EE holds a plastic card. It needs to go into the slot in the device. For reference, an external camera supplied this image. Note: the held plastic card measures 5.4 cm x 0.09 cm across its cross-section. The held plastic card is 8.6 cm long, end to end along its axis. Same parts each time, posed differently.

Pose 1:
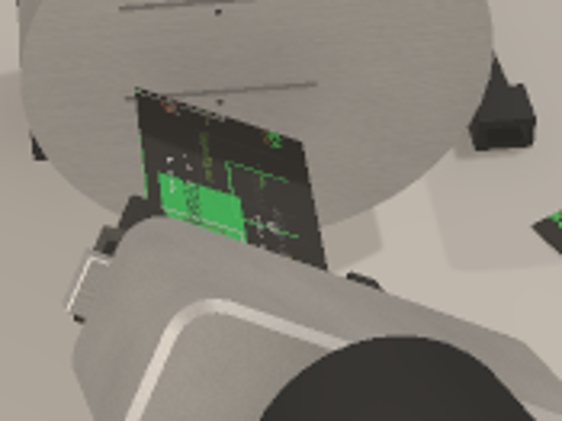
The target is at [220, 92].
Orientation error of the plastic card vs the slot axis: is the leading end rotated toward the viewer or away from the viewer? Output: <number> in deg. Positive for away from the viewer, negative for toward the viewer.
0.0
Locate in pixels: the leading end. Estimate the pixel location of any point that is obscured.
[219, 115]

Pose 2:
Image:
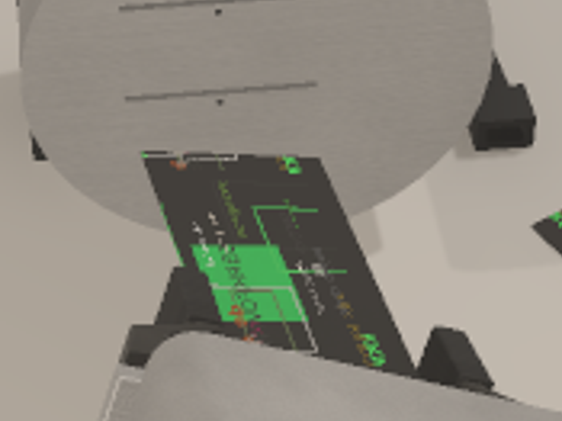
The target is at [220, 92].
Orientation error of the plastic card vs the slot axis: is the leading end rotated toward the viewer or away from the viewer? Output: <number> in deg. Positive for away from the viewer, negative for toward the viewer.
-6.6
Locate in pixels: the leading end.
[231, 154]

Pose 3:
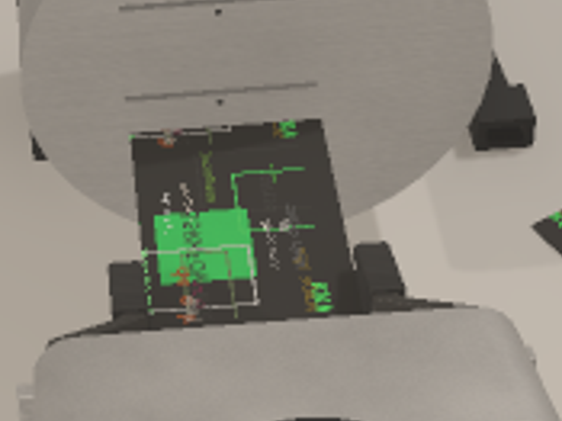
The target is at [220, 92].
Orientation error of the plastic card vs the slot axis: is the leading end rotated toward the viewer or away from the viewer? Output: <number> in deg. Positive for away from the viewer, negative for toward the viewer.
0.0
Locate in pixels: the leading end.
[225, 126]

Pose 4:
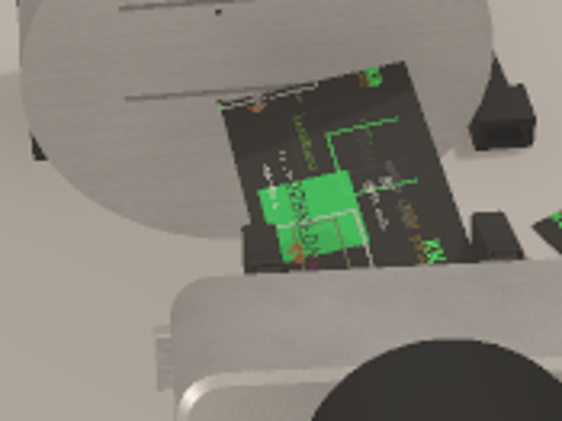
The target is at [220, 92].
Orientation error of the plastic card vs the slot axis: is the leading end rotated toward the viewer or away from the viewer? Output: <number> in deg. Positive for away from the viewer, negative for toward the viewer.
-8.5
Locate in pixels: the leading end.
[311, 82]

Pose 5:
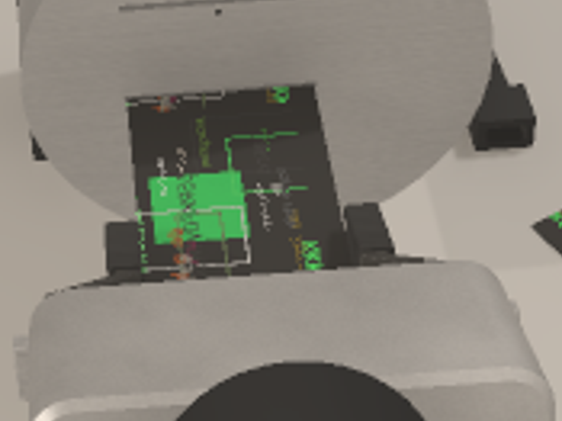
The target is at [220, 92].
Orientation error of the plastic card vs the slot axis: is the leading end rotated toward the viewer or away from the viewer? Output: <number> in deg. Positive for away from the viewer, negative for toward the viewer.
0.0
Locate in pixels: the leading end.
[220, 92]

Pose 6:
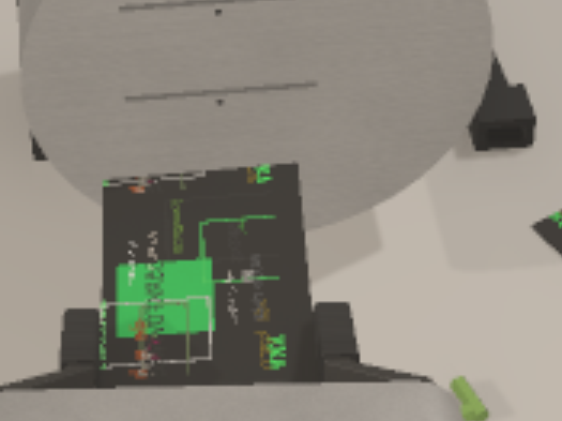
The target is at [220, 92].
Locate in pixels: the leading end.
[200, 171]

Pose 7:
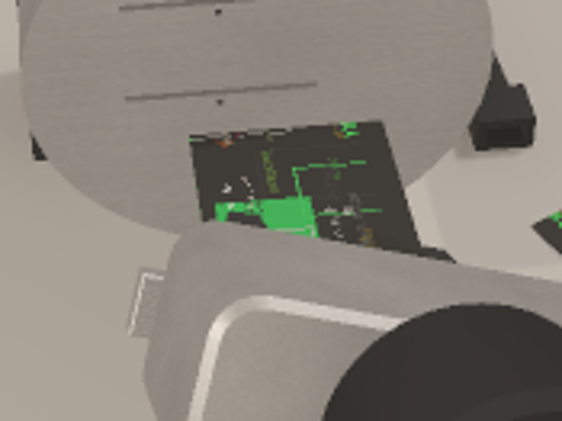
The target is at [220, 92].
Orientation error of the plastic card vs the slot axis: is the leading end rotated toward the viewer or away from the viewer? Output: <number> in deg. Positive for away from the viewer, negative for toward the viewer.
8.9
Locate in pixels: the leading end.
[285, 128]

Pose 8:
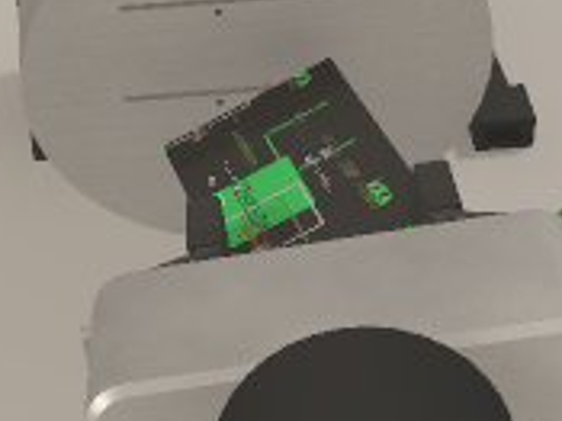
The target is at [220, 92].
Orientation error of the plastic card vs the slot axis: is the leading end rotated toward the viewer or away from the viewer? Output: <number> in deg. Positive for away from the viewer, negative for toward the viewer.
11.6
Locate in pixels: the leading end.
[246, 102]
